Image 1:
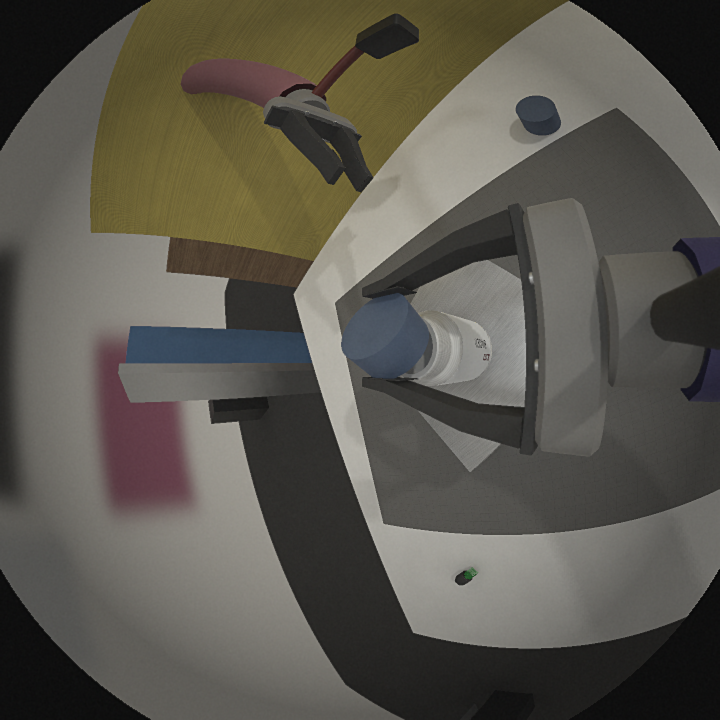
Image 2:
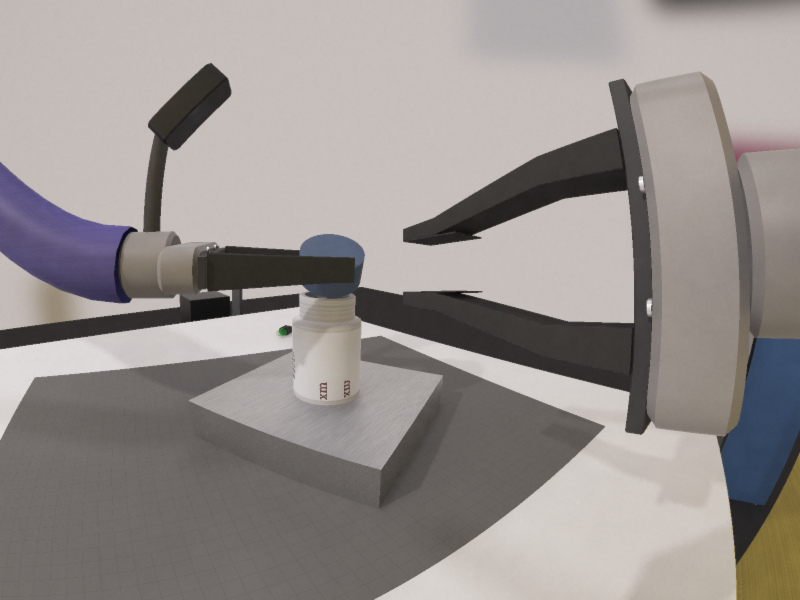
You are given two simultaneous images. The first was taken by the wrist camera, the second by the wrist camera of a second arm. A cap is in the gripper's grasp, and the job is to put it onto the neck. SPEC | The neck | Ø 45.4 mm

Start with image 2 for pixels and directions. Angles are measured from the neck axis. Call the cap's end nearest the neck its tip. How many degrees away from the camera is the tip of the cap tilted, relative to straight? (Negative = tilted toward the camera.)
31°
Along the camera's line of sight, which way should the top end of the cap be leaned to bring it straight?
Away from the camera
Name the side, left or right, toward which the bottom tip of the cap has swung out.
left
